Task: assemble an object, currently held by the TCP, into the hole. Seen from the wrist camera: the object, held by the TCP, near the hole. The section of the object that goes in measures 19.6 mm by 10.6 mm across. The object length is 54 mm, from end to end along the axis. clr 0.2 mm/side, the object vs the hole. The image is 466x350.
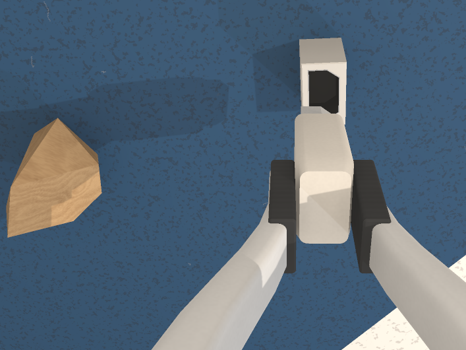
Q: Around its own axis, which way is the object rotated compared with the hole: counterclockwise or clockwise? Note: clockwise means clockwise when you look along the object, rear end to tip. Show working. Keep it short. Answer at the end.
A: Across its tip, its midline runs from [300, 134] to [332, 134]
Matched to the hole, that would run from [300, 134] to [332, 133]
So it's rolled about 2° clockwise
Answer: clockwise

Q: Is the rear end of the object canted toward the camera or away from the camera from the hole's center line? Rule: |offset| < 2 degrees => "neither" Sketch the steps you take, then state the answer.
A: If it were straight, the object would be seen about 30° from end-on
It's seen about 20° from end-on
Its rear end leans 30 - 20 = 10° toward the camera, so its tip points away from the camera
Answer: toward

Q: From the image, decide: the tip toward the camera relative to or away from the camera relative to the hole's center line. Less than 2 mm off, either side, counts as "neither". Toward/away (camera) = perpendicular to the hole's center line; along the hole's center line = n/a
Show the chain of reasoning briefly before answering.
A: Tip at [316, 134], hole at [323, 95]
Gap along the axis ≈ 25.6 mm
Pushed straight in, it lands at [313, 99]
Its miss has a component of 2.6 px away from the camera
Scale that way ≈ 2.45 px/mm
Offset = 2.6 / 2.45 = 1.1 mm
Answer: neither
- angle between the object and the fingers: 5 degrees
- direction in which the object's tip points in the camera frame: [0.01, -0.43, 0.90]
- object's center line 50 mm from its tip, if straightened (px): [325, 229]
